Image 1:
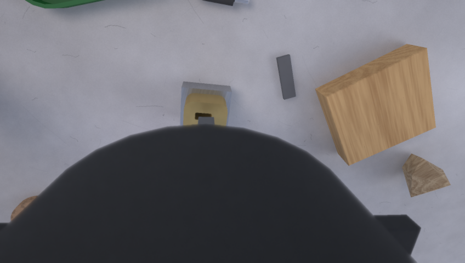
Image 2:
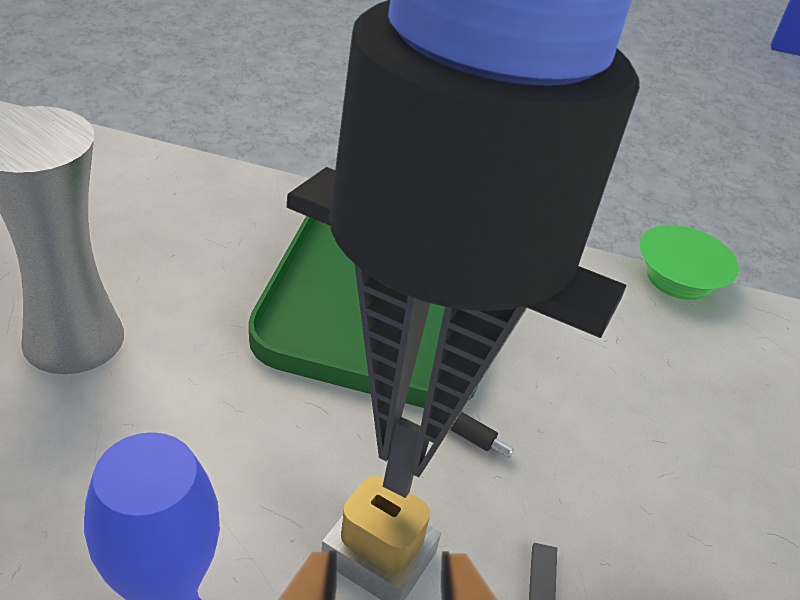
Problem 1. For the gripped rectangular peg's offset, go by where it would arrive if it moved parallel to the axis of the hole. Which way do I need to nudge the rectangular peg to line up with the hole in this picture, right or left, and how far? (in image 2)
Left, 3 mm
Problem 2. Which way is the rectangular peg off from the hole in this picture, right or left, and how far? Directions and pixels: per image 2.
Right, 3 mm
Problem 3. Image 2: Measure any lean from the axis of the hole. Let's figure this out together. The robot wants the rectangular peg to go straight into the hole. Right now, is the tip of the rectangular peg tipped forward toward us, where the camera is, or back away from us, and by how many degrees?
Forward toward us, 6 degrees.
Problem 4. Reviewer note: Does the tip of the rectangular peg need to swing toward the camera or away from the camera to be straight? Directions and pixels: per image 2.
The tip needs to swing 6° away from the camera.
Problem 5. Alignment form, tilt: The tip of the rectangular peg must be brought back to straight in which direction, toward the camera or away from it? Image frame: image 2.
The tip must be brought back 6° away from the camera.
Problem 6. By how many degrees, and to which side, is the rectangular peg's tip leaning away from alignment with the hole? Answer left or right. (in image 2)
2 degrees, left
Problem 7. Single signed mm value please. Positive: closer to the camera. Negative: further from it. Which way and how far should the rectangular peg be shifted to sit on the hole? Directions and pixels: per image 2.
1
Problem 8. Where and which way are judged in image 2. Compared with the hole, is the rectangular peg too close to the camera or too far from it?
Too far
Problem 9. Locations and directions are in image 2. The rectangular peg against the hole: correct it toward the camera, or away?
toward the camera
